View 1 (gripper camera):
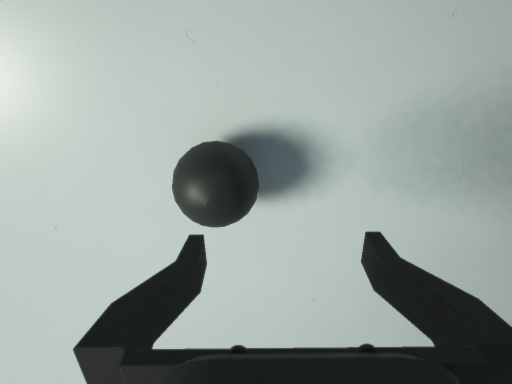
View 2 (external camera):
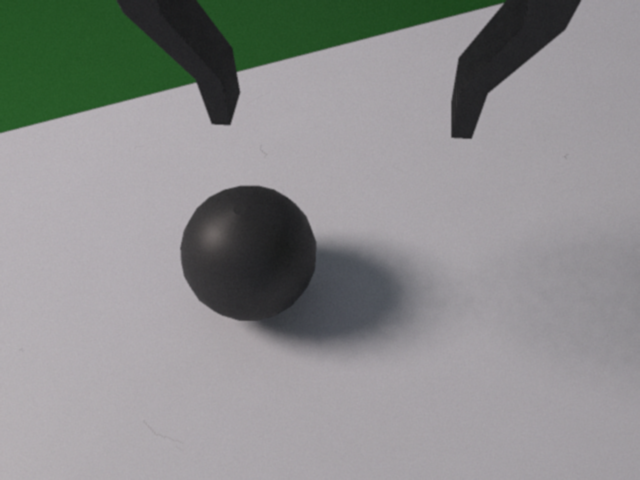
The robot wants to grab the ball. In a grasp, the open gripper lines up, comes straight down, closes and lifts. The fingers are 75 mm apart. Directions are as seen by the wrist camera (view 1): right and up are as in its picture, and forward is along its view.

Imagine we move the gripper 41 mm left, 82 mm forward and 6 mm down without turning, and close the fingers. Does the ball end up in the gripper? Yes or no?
No

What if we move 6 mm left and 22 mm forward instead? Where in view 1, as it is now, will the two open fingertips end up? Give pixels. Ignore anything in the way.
(200, 242) and (337, 240)

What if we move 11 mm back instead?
(201, 254) and (371, 251)

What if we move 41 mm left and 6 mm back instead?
(114, 252) and (277, 249)

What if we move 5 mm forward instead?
(207, 247) and (359, 245)

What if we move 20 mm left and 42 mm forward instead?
(183, 237) and (306, 235)

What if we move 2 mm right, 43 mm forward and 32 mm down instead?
(219, 289) and (342, 288)

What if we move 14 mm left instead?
(176, 249) and (333, 247)

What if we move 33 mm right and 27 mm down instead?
(275, 305) and (433, 303)
